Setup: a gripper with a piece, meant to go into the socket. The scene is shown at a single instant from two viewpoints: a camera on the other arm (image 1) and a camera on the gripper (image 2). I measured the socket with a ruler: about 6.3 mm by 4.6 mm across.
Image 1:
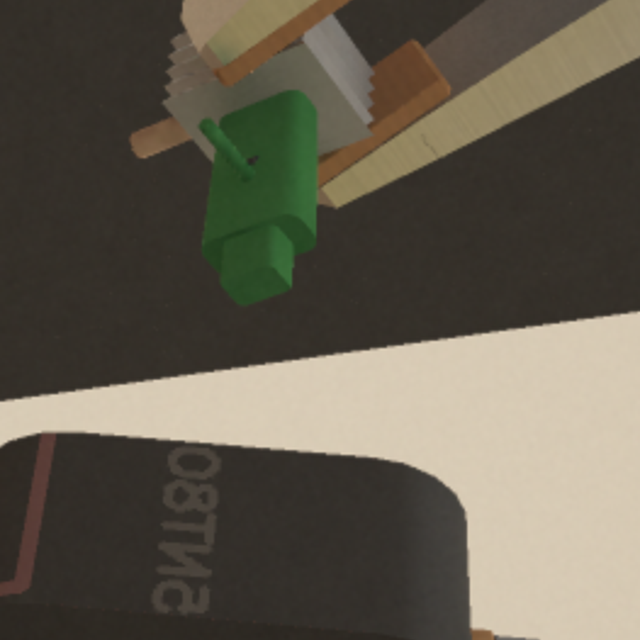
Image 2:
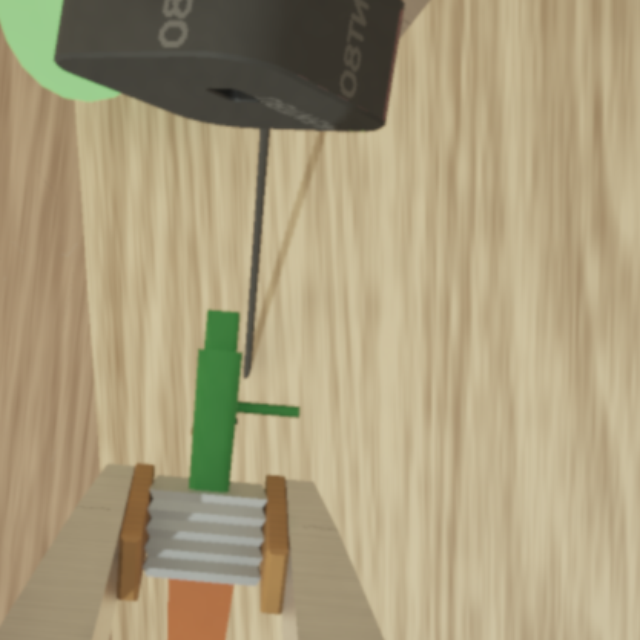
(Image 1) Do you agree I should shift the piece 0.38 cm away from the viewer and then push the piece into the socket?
Not yet. Tilt the piece's back end 5 deg away from the viewer, pivoting on its tip. Twist it 34 deg anticlockwise, as seen from its back end. Then make that move, and push it straight in.
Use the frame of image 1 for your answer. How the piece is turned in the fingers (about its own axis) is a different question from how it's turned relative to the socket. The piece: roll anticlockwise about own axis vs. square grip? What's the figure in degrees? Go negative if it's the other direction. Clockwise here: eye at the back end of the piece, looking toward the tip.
0
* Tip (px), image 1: (255, 286)
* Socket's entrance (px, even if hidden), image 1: (232, 554)
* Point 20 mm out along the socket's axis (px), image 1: (246, 372)
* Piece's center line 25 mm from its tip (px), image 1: (269, 94)
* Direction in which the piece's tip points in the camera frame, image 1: [-0.08, 0.78, -0.63]
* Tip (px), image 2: (223, 311)
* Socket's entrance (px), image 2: (233, 95)
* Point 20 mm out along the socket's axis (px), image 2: (208, 252)
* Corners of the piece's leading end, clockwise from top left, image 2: (206, 309), (240, 312), (239, 314), (207, 311)
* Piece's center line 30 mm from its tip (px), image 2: (203, 556)
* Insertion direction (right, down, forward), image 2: [0.16, -0.99, -0.01]
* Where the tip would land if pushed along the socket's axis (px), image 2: (258, 95)
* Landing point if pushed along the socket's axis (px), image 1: (237, 525)
